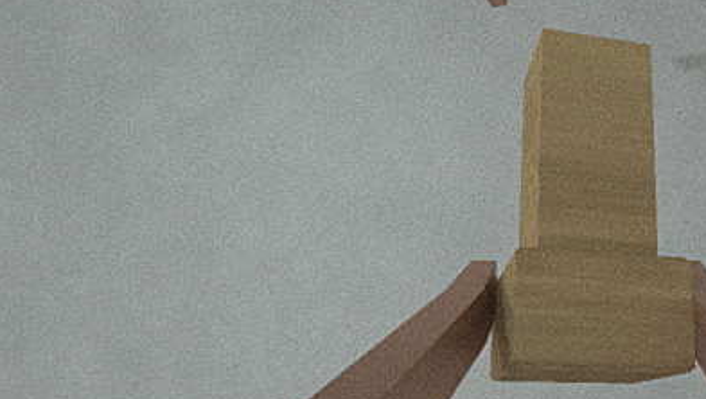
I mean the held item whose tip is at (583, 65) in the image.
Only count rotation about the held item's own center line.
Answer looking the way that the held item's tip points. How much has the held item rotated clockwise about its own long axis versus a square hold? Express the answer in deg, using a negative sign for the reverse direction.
14
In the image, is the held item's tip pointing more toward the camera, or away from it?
away
